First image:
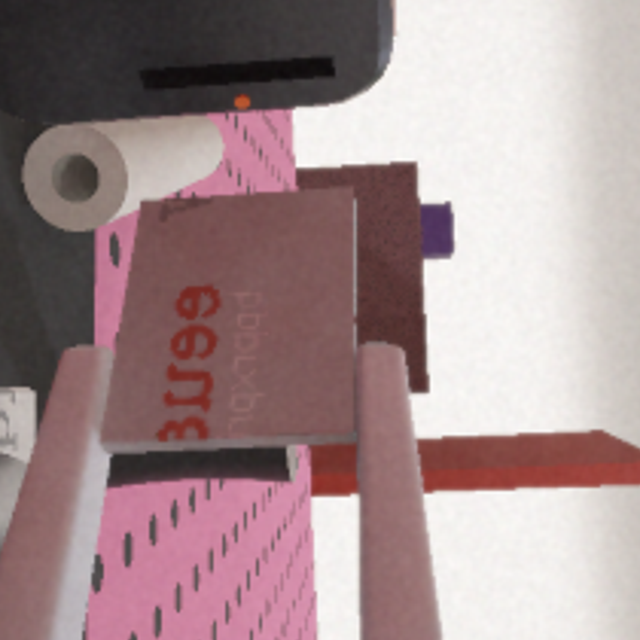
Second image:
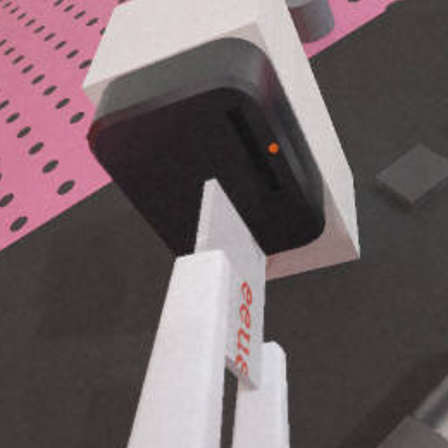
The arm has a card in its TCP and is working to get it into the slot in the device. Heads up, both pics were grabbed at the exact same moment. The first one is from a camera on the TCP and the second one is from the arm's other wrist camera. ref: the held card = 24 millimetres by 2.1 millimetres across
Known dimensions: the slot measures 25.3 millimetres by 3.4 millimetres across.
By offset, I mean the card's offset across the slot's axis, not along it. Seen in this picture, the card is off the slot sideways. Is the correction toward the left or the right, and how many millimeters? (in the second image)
Toward the right, 2.6 mm
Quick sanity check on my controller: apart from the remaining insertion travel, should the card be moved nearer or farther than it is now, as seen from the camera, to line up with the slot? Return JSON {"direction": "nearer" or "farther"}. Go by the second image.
{"direction": "farther"}
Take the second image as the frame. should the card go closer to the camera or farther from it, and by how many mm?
farther from the camera, 2.0 mm
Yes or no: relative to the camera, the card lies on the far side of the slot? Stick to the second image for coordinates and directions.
No
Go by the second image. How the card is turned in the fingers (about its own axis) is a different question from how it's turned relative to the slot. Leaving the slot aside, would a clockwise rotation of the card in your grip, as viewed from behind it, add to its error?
No
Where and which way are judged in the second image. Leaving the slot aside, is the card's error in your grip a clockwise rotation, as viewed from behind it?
No
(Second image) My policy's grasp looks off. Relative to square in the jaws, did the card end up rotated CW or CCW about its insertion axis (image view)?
CCW
